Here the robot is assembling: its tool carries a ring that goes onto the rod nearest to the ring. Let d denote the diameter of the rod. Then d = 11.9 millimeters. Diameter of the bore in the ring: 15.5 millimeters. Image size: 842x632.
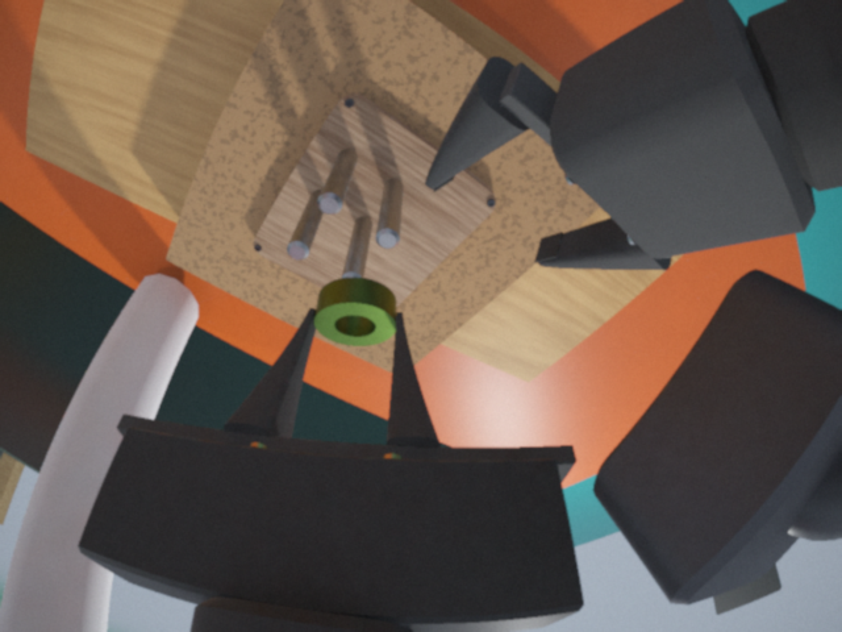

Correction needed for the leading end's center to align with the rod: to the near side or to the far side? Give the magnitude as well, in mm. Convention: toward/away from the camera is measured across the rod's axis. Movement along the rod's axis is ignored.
3.7 mm to the far side
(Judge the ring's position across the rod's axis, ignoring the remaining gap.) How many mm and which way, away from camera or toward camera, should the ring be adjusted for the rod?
3.7 mm away from the camera.
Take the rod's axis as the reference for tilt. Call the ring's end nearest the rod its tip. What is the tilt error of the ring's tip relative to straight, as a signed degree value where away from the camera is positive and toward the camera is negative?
-13°
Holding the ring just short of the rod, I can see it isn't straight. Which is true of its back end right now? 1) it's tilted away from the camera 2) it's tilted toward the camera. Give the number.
1
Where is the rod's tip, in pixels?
[387, 240]
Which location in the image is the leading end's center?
[357, 300]
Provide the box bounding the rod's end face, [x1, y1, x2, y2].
[378, 233, 396, 248]
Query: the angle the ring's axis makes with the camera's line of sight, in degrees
55
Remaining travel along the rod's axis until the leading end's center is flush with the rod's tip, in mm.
49.4 mm
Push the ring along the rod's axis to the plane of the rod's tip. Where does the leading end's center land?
[369, 231]
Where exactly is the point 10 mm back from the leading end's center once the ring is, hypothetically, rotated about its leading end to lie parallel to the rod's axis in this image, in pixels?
[354, 319]
